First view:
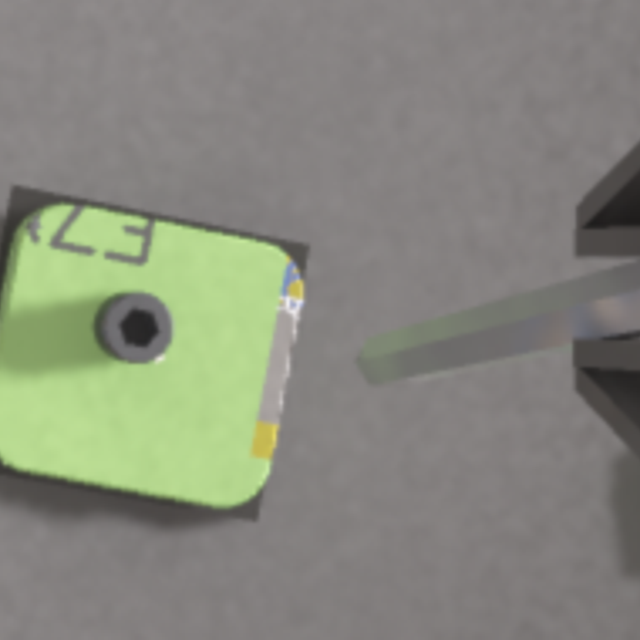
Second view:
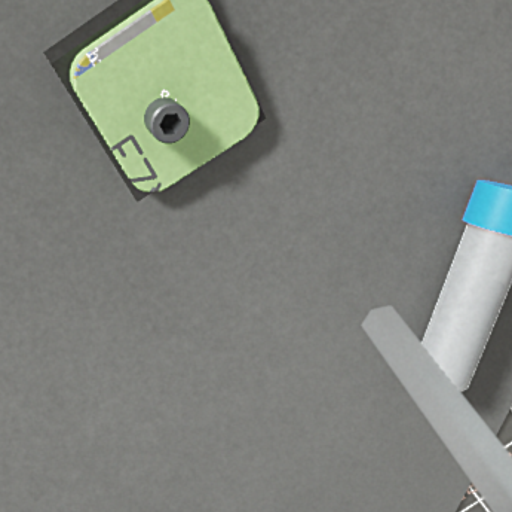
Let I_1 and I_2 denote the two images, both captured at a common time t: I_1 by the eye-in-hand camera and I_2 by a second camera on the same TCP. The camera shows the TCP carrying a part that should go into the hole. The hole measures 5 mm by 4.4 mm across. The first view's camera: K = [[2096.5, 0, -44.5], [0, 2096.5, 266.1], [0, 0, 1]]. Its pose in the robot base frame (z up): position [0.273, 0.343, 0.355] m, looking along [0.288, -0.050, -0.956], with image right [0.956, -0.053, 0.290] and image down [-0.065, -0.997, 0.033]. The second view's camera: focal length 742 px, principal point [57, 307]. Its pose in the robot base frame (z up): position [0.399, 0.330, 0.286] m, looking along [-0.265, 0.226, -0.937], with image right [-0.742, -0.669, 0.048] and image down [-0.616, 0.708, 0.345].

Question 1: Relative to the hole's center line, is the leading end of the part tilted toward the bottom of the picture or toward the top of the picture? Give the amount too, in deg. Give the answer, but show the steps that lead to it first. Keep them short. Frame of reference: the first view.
Leading end at [381, 362]
30 mm back along its center line: [522, 327]
If it were straight, that would be at [540, 384]
The difference has a component of 56.5 px toward the top of the picture
At about 15.97 px/mm, that's 56.5 / 15.97 = 3.5 mm
Its rear end leans asin(3.5 / 30) = 7° that way, so its leading end points toward the bottom of the picture
So: 7 degrees down
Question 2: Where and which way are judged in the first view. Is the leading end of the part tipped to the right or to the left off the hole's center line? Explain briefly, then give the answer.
Leading end at [381, 362]
30 mm back along its center line: [522, 327]
If it were straight, that would be at [540, 384]
The difference has a component of 16.7 px to the left
At about 15.25 px/mm, that's 16.7 / 15.25 = 1.1 mm
Its rear end leans asin(1.1 / 30) = 2° that way, so its leading end points to the right
So: Right
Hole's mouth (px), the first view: [139, 328]
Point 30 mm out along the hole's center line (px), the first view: [203, 337]
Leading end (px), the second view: [379, 319]
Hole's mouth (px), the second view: [170, 124]
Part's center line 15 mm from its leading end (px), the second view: [448, 412]
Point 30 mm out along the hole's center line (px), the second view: [217, 167]
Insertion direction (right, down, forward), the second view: [-0.14, -0.47, 0.87]
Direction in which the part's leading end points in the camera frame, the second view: [-0.08, -0.56, 0.82]
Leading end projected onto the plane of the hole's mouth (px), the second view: [170, 124]
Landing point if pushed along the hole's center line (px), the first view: [139, 328]
